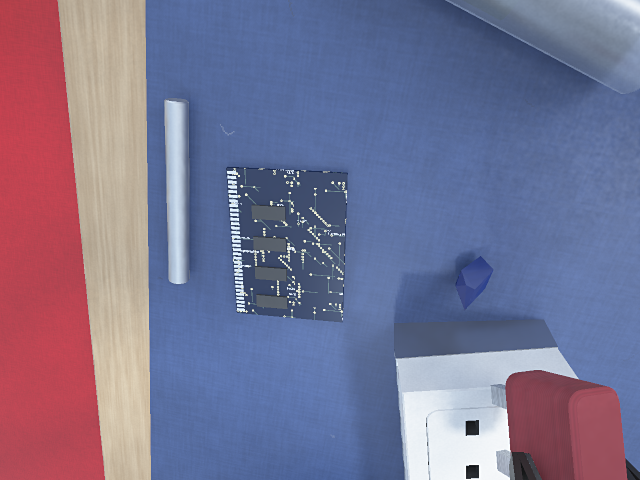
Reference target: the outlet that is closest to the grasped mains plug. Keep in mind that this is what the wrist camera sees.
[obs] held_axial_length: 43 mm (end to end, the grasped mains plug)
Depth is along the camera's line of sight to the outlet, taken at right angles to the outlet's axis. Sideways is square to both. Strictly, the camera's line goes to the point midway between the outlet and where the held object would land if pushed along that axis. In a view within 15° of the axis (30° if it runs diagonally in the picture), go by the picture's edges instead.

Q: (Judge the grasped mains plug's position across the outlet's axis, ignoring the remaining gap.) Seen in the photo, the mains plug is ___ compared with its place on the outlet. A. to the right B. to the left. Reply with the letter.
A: A
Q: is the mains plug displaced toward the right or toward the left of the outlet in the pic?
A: toward the right
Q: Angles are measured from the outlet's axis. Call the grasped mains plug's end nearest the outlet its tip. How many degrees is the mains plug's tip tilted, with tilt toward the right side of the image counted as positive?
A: -28°
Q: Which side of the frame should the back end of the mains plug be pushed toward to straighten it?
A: Left
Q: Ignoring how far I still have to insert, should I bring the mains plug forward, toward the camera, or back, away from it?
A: I should bring it back.
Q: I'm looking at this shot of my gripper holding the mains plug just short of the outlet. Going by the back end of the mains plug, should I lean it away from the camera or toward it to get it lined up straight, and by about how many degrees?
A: Away from the camera, 20°
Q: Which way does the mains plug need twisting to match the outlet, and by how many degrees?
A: Counterclockwise, 7°
